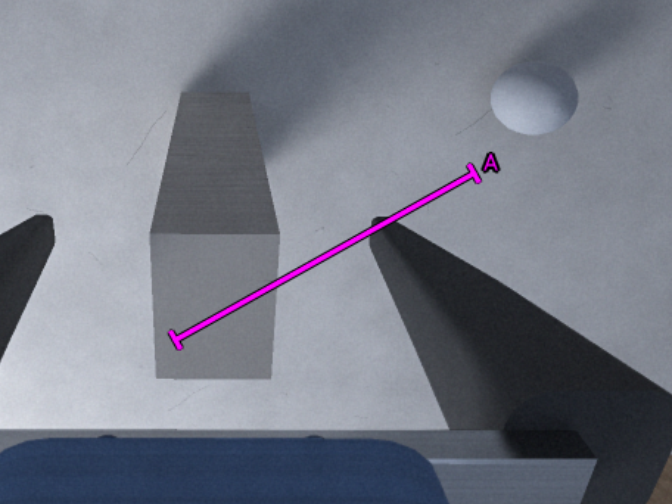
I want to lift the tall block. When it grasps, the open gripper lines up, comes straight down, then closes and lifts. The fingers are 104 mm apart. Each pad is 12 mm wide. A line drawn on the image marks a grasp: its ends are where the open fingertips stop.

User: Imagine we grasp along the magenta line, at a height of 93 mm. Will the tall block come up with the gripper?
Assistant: No.
